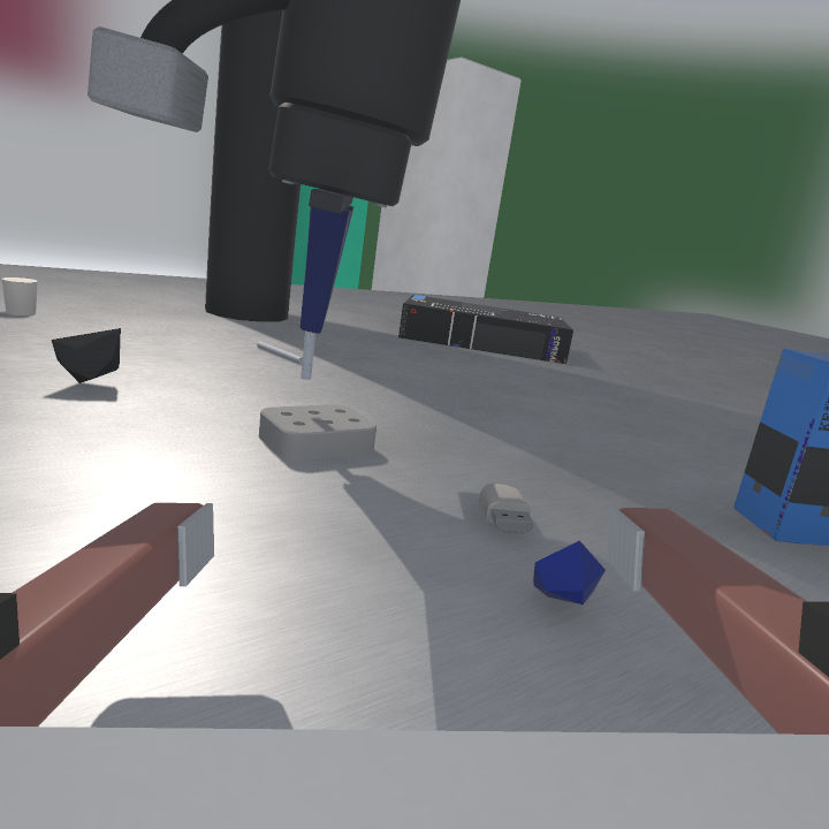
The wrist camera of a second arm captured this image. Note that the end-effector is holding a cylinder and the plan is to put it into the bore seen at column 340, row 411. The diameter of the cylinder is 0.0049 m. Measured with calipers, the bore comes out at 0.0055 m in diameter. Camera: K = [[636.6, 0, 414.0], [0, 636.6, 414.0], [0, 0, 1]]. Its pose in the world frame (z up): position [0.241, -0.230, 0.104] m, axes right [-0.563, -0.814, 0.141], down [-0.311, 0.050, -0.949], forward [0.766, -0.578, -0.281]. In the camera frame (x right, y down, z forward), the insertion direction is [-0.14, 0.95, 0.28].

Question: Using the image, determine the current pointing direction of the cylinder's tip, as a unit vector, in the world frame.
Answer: [0.00, 0.00, -1.00]
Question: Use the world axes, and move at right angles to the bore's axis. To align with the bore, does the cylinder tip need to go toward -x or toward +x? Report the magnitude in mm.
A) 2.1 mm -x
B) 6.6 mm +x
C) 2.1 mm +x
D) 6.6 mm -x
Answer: D
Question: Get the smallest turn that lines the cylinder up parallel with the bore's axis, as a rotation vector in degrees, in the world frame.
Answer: [0, 0, 0]
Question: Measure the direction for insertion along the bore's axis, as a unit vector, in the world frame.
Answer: [0.00, 0.00, -1.00]
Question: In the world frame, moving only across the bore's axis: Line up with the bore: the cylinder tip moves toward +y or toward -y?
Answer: -y
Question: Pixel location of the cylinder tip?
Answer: (305, 378)
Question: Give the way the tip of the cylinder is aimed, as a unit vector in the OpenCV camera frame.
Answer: [-0.15, 0.95, 0.28]
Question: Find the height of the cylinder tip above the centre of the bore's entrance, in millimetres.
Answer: 15.2 mm
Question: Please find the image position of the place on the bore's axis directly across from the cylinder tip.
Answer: (343, 381)
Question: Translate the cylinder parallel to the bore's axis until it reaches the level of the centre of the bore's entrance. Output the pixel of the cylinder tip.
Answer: (303, 408)
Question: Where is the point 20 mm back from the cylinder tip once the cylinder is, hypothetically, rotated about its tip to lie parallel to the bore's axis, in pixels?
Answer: (309, 337)
